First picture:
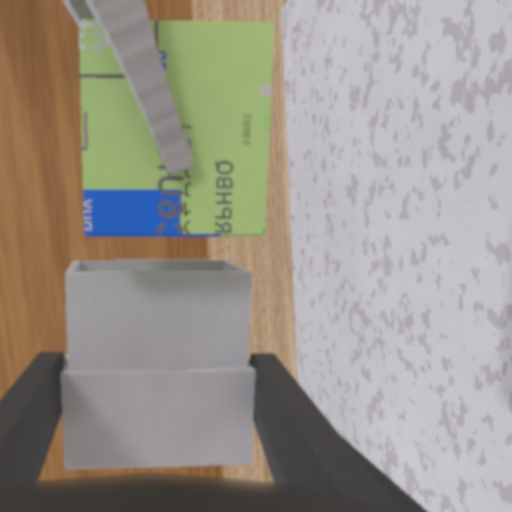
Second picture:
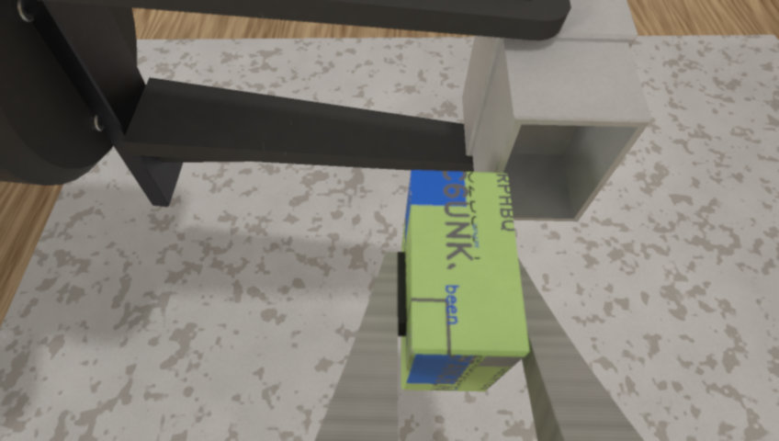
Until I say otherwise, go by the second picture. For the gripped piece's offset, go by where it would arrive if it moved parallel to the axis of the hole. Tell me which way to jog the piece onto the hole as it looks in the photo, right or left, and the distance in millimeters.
Right, 23 millimeters
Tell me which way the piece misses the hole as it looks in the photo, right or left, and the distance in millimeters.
Left, 23 millimeters
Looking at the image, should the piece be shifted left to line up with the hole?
No
